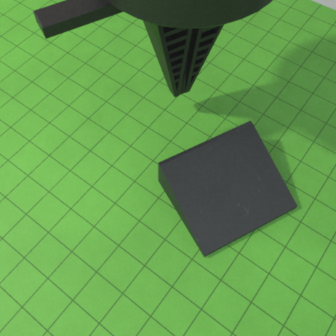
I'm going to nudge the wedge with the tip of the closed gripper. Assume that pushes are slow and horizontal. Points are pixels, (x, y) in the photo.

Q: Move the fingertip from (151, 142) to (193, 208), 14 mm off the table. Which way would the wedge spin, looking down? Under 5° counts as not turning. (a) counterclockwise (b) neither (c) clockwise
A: a
